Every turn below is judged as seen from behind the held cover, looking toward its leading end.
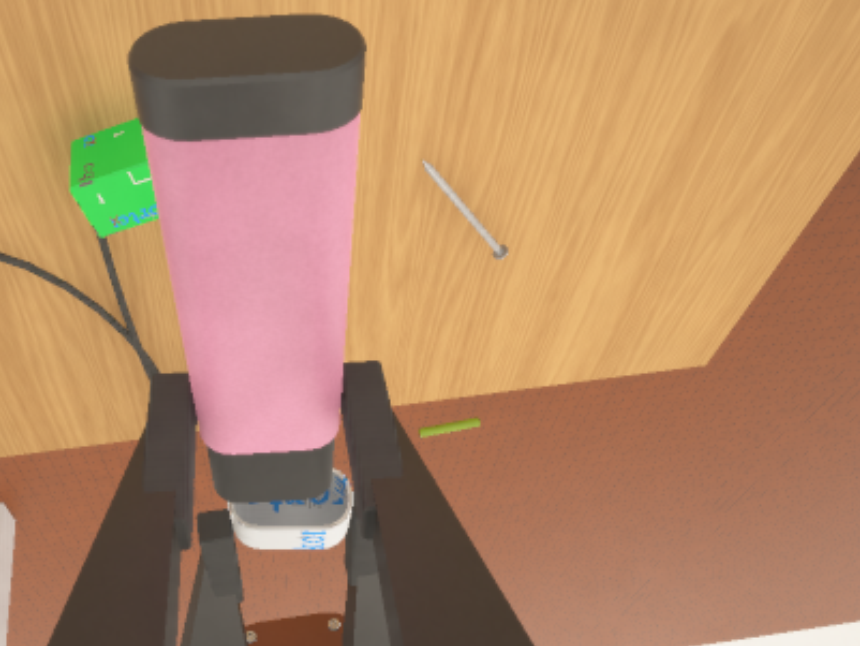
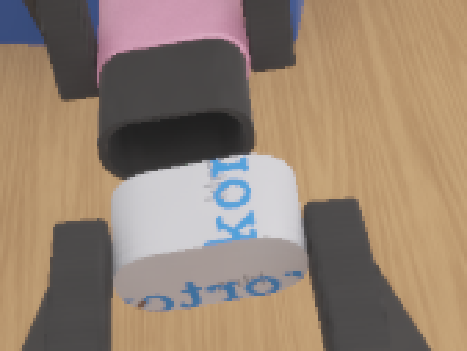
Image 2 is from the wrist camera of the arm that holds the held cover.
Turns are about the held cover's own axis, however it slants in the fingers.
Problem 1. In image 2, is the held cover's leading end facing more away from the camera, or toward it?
away
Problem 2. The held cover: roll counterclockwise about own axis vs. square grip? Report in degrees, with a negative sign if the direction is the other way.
+9
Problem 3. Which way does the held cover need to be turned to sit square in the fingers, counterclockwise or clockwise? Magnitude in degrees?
clockwise, 9°
